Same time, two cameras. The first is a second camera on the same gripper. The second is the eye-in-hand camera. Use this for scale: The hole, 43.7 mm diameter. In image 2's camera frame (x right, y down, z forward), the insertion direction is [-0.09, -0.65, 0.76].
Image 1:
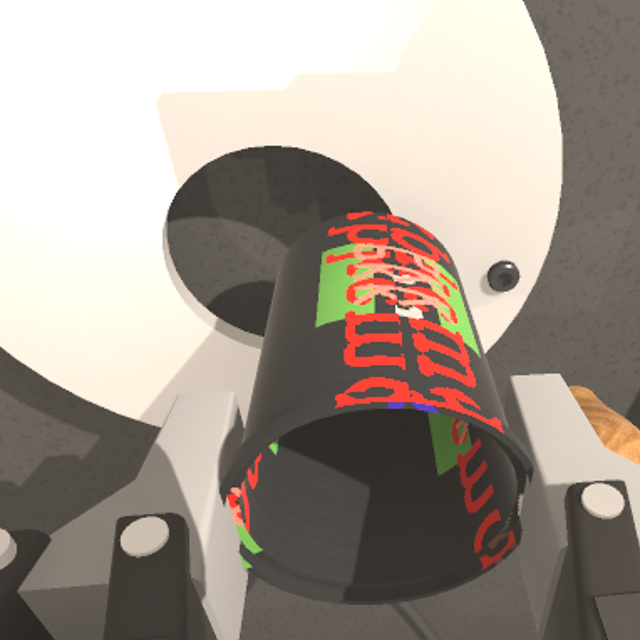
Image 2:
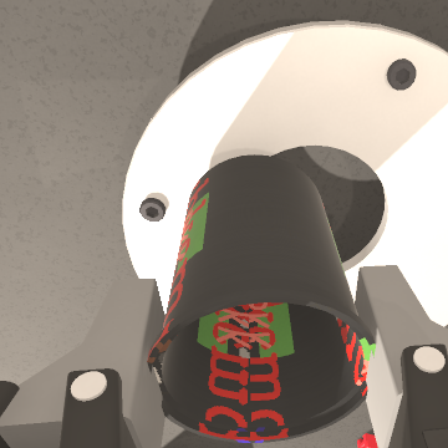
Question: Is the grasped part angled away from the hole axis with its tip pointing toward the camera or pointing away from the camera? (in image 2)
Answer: Toward
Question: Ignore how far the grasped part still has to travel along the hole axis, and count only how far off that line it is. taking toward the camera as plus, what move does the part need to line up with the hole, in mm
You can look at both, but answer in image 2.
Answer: -6.2 mm
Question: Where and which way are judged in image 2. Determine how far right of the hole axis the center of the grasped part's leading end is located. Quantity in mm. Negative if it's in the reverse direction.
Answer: -14.4
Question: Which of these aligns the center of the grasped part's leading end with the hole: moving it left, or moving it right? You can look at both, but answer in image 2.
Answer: Right
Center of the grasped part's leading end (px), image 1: [369, 298]
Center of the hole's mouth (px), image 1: [287, 262]
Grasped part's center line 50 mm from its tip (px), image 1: [382, 506]
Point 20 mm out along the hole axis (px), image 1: [283, 326]
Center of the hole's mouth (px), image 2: [310, 220]
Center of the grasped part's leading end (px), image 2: [256, 217]
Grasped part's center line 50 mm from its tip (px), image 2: [265, 371]
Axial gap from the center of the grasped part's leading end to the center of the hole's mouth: 5.9 mm
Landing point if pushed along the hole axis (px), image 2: [256, 205]
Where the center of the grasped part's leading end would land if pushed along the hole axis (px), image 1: [368, 281]
